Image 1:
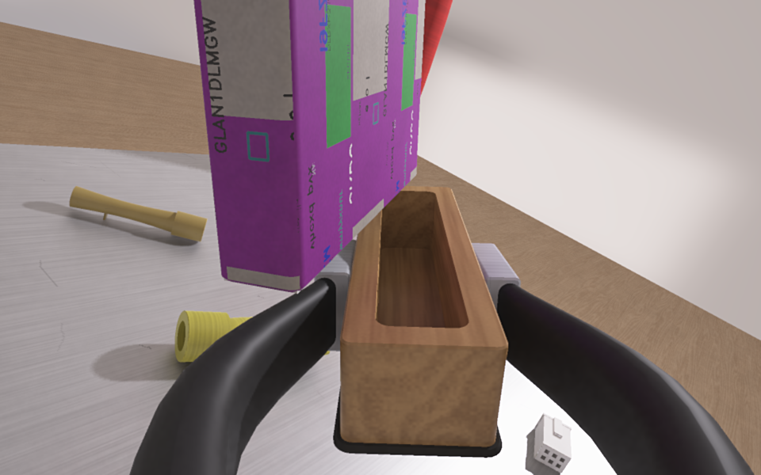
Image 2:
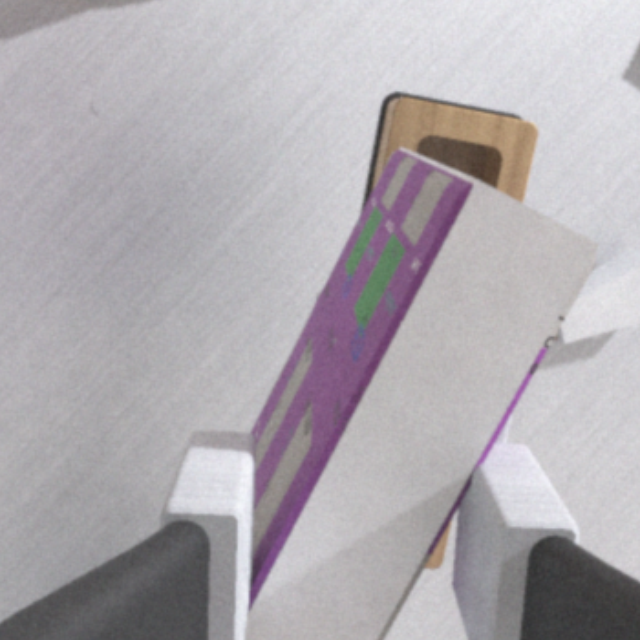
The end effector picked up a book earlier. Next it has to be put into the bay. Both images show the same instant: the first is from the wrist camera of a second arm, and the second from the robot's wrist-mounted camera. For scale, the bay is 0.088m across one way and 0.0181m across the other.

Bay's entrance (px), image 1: (413, 239)
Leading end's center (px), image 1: (344, 214)
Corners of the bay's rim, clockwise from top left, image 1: (382, 190), (435, 191), (471, 328), (374, 325)
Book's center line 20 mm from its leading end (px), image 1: (344, 136)
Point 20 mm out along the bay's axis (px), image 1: (417, 165)
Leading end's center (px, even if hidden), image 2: (335, 353)
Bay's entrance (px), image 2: (419, 347)
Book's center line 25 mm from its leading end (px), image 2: (337, 379)
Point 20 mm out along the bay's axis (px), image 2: (428, 365)
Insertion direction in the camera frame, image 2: [-0.01, -0.28, 0.96]
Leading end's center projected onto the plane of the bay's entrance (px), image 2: (334, 346)
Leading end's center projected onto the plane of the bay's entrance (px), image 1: (344, 241)

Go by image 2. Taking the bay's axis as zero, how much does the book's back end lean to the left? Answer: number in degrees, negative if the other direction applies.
0.0

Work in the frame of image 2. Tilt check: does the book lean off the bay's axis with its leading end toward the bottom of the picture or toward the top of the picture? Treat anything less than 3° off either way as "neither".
neither

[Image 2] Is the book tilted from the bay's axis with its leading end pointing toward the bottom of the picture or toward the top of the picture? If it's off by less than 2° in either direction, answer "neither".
neither

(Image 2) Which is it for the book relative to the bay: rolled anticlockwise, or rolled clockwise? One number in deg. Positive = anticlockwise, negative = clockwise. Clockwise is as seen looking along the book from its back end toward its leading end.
-16.5

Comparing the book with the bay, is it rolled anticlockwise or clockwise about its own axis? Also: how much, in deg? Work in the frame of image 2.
16.5° clockwise

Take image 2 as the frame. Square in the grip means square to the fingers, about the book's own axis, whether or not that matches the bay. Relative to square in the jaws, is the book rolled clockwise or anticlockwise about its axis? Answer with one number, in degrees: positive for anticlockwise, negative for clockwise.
-24.1

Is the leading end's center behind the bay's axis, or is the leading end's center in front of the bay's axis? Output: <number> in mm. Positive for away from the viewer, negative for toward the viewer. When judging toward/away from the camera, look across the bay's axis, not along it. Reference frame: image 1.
-3.0

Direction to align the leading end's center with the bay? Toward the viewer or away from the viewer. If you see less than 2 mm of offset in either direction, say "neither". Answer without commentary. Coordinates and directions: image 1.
Away

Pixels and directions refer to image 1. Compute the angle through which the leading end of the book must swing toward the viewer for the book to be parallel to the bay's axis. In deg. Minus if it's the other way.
0.0
